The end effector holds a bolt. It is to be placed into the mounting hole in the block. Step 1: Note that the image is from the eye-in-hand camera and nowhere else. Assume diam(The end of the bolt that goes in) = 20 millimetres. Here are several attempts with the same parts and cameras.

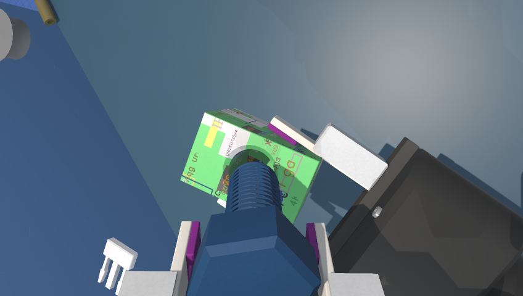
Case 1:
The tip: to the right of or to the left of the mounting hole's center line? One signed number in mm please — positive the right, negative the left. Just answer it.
5.2
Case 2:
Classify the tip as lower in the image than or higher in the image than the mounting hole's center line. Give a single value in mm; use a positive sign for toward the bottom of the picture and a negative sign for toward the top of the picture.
1.3
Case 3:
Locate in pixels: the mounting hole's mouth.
(249, 173)

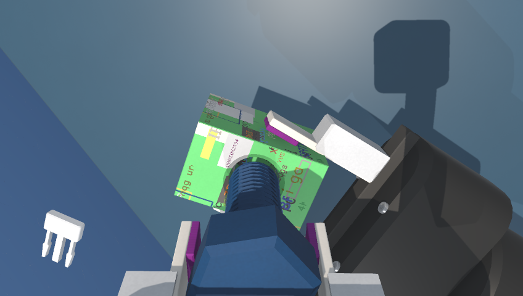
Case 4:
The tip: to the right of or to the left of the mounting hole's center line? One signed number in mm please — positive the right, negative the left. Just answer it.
0.0
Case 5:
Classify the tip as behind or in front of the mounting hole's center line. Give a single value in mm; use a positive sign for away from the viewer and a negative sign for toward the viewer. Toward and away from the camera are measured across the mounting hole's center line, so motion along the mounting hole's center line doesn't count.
0.0
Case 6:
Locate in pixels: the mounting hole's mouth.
(253, 182)

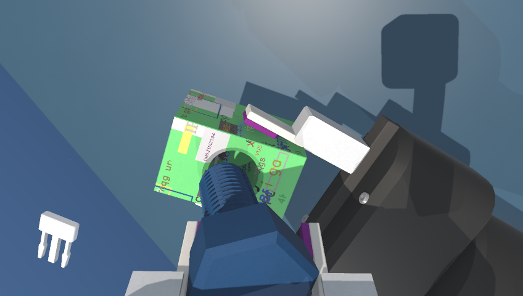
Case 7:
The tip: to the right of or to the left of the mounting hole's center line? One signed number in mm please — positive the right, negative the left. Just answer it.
-2.9
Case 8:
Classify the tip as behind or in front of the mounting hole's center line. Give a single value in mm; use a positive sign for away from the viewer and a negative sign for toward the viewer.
2.9
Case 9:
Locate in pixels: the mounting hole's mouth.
(232, 176)

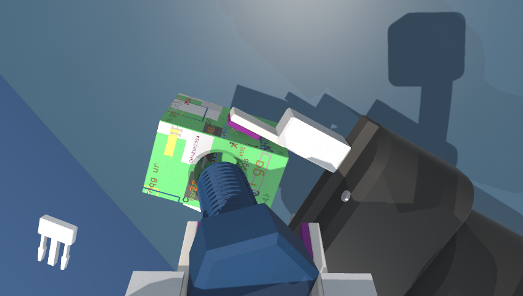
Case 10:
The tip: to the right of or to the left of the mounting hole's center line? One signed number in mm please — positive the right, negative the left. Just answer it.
2.1
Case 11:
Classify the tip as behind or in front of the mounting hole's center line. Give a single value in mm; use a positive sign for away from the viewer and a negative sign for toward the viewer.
-1.4
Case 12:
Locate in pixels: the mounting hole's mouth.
(217, 177)

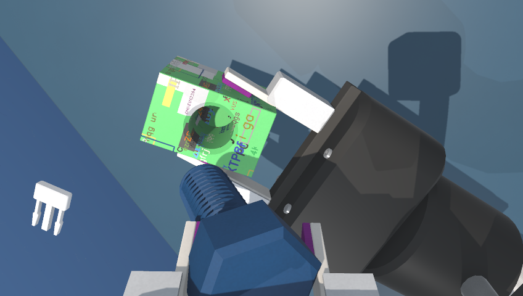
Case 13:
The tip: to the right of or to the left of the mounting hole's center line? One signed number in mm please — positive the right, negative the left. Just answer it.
3.9
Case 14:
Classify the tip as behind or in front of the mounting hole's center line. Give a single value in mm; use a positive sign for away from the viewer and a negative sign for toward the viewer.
12.8
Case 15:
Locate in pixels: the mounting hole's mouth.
(210, 129)

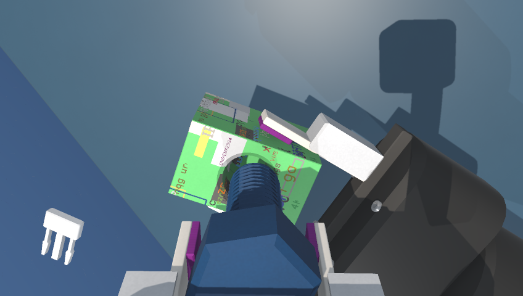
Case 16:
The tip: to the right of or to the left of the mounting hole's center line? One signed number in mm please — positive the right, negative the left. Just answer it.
3.0
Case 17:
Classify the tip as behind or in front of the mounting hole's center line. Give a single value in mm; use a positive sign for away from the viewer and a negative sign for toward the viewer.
0.6
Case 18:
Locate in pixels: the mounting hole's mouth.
(247, 181)

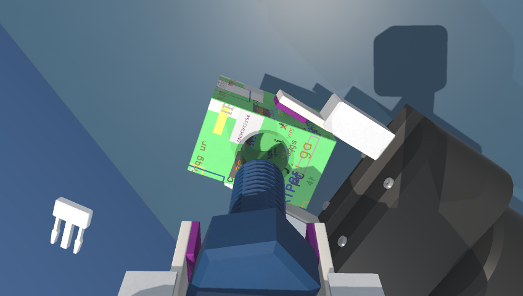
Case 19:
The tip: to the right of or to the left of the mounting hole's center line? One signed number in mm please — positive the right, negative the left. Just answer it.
-2.2
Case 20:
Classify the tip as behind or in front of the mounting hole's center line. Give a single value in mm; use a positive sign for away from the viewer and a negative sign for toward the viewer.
5.4
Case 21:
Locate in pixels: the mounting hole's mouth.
(264, 158)

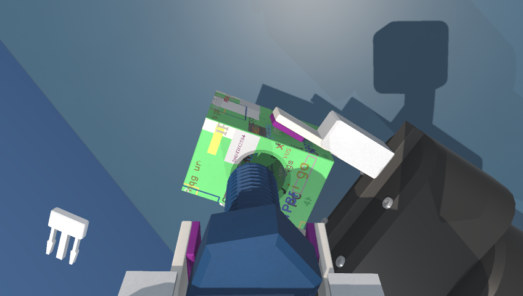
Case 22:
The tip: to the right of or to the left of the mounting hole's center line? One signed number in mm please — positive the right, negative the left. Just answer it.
-3.3
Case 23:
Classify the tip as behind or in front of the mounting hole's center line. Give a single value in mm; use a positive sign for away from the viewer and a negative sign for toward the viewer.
1.4
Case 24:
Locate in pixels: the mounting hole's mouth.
(260, 178)
